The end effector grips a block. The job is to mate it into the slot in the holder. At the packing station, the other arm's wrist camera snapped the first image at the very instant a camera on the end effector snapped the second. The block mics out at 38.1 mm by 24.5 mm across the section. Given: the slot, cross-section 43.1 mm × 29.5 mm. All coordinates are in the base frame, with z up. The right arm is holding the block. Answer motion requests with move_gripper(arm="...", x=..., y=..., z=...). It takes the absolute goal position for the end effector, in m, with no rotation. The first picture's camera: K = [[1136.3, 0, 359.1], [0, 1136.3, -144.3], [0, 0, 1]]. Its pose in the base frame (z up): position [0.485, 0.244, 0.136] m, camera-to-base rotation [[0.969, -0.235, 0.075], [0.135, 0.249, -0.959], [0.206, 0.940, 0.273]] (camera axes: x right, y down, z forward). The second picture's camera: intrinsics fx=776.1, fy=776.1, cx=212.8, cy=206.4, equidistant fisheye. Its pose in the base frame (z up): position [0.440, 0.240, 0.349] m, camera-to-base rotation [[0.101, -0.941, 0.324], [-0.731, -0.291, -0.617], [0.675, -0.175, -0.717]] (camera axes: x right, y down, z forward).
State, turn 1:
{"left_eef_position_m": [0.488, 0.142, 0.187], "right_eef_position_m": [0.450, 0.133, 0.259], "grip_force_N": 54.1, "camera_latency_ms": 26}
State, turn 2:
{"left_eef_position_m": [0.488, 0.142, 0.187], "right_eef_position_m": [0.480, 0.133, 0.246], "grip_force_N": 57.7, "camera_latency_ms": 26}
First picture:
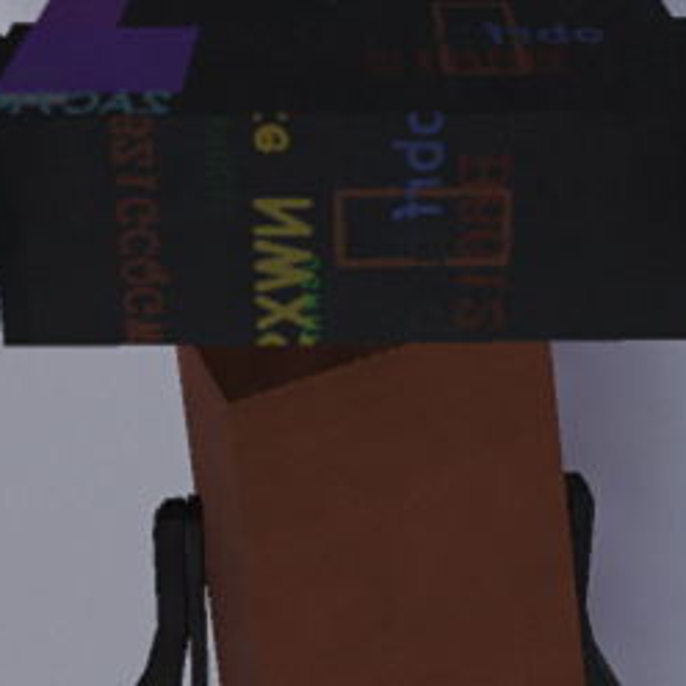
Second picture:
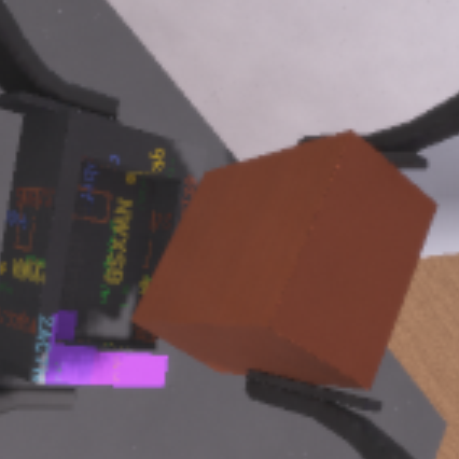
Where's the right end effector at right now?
[0.480, 0.133, 0.246]

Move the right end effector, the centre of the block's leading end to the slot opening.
move_gripper(arm="right", x=0.483, y=0.145, z=0.226)

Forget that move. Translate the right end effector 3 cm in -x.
move_gripper(arm="right", x=0.450, y=0.133, z=0.246)

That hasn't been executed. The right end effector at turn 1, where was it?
[0.450, 0.133, 0.259]
